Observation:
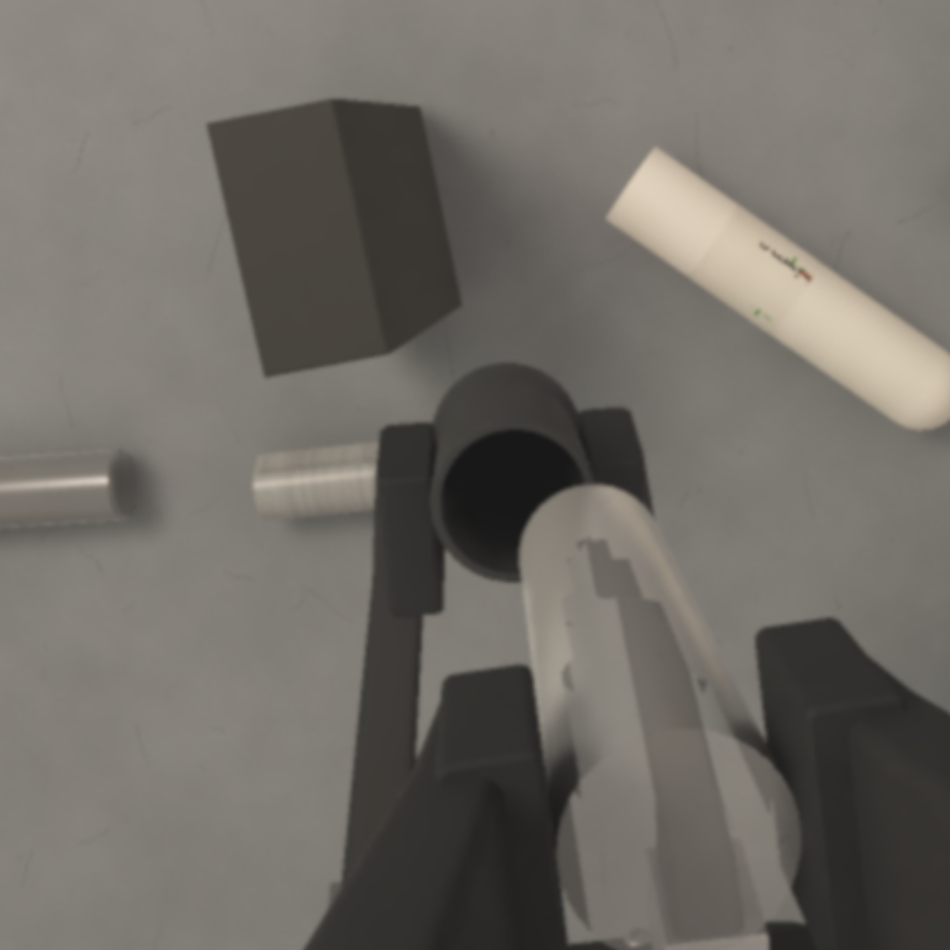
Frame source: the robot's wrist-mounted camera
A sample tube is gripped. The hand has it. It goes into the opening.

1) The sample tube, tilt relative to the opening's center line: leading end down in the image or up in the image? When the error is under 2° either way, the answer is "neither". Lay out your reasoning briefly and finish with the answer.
Leading end at (591,553)
50 mm back along its center line: (627,674)
If it were straight, that would be at (625,664)
The difference has a component of 10.5 px down in the image
At about 9.43 px/mm, that's 10.5 / 9.43 = 1.1 mm
Its back end leans asin(1.1 / 50) = 1° that way, so its leading end points up in the image
So: neither
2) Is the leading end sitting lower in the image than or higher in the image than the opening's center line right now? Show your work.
Leading end at (591,553), opening at (514,501)
Gap along the axis ≈ 2.8 mm
Pushed straight in, it lands at (589,548)
Its miss has a component of 48.8 px down in the image
Scale that way ≈ 7.27 px/mm
Offset = 48.8 / 7.27 = 6.7 mm
So: lower
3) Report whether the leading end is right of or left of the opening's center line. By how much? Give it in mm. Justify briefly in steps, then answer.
Leading end at (591,553), opening at (514,501)
Gap along the axis ≈ 2.8 mm
Pushed straight in, it lands at (589,548)
Its miss has a component of 74.9 px right
Scale that way ≈ 7.41 px/mm
Offset = 74.9 / 7.41 = 10.1 mm
So: 10.1 mm right
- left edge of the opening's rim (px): (440,503)
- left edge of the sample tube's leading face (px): (526,555)
